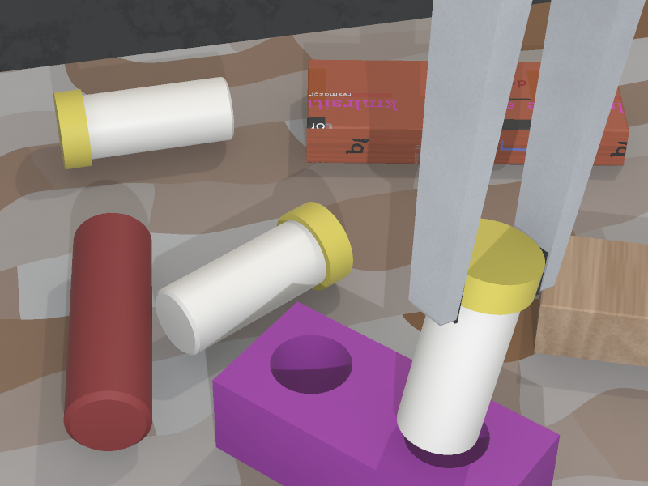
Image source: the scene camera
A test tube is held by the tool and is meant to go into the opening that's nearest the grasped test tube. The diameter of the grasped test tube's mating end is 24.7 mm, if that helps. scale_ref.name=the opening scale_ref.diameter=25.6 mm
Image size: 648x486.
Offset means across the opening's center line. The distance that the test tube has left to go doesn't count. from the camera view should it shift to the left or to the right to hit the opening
to the right
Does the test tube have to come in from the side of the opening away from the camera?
No
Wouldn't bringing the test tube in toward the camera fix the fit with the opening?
No
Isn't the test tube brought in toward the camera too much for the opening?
Yes
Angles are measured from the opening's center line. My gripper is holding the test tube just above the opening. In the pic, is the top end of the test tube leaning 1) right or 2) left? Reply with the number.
1
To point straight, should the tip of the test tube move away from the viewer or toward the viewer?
away
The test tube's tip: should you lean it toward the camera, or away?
away
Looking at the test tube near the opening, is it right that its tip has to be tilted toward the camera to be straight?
No
